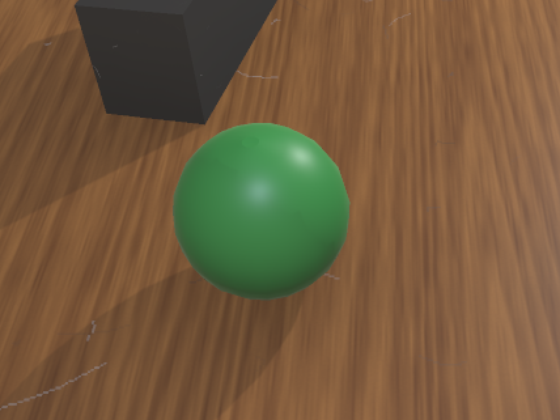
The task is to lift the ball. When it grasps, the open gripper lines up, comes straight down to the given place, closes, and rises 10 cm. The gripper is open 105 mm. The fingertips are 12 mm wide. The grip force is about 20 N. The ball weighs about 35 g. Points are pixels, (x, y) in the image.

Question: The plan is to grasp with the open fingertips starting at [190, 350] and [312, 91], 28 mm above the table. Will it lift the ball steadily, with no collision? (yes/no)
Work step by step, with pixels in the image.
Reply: Way in: clear.
The fingers overlap it by 20 mm from their tips.
Width at the pads: 46 mm
Once gripped, the pads press on it about 10° from head-on.
Weight: about 35 g
Center of mass: [261, 212], 1 mm horizontally from the middle of where it's gripped
The pads can hold that.
Answer: yes
